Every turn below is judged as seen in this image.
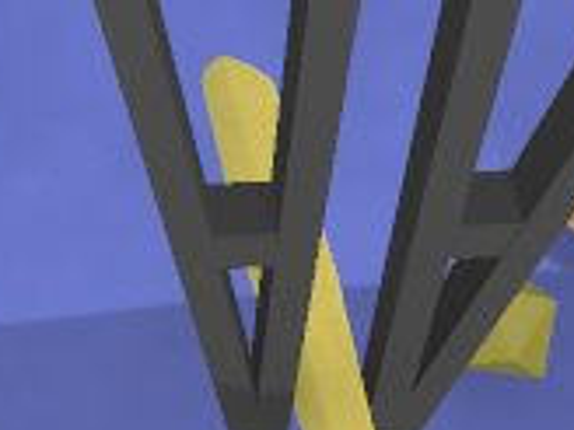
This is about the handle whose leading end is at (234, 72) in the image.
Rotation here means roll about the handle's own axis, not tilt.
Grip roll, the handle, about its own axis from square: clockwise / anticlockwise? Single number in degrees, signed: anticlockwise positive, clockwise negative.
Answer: -22
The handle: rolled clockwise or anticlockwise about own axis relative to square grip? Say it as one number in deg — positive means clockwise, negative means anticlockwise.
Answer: 22
